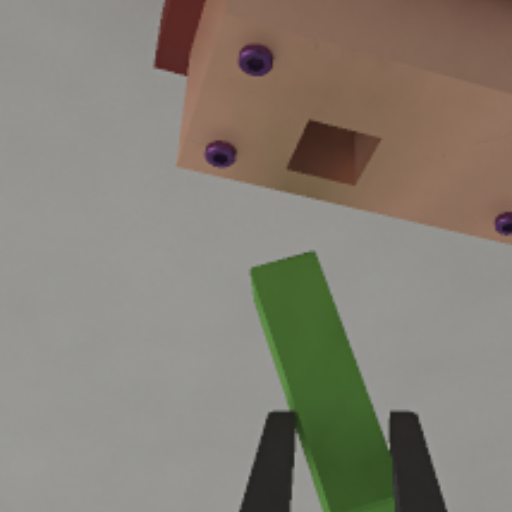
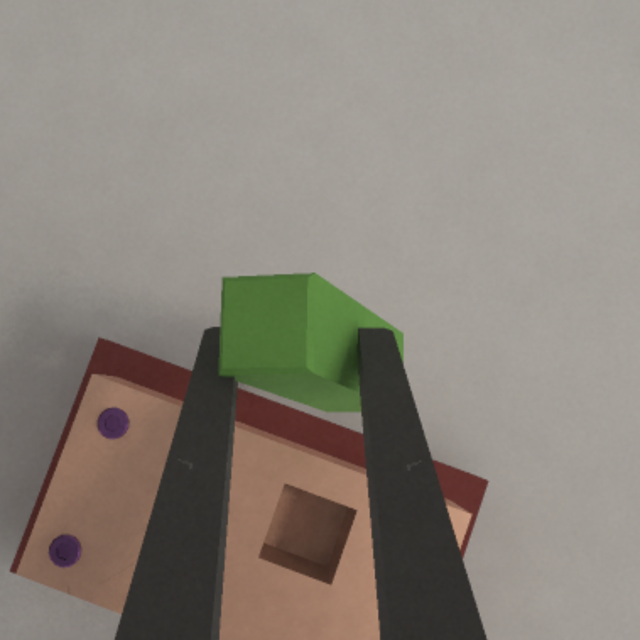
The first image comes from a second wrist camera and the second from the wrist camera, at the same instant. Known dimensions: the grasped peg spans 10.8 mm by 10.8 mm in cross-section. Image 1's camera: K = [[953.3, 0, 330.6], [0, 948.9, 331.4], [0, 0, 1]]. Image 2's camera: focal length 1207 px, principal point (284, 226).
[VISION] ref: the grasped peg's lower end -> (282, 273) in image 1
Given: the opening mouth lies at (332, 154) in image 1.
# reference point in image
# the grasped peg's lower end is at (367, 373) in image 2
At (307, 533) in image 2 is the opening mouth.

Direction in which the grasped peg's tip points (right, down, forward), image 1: [-0.31, -0.86, 0.41]
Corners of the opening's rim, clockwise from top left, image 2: (284, 483), (357, 510), (331, 585), (258, 557)
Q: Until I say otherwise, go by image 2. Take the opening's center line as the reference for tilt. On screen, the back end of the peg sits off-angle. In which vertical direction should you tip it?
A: Down
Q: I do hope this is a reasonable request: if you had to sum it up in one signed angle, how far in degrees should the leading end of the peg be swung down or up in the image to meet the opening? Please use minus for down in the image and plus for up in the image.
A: +6.3°
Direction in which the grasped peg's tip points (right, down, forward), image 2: [0.32, 0.24, 0.92]
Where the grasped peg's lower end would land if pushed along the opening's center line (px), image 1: (283, 246)
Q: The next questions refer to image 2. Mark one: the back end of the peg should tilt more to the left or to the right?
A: right
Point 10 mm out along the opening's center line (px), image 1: (332, 207)
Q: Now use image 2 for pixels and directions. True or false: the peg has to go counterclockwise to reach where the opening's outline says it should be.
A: False.
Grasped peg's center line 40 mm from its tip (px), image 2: (273, 327)
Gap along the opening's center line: 6 mm
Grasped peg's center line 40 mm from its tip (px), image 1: (362, 501)
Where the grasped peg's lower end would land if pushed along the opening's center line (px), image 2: (364, 374)
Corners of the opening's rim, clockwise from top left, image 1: (308, 119), (382, 138), (354, 185), (285, 169)
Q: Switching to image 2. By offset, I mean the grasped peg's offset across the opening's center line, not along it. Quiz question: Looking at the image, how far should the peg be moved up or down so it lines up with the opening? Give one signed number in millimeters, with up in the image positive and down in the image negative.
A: -22 mm
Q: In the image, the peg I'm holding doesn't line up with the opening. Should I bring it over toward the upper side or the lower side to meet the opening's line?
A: lower
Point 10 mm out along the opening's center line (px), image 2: (309, 542)
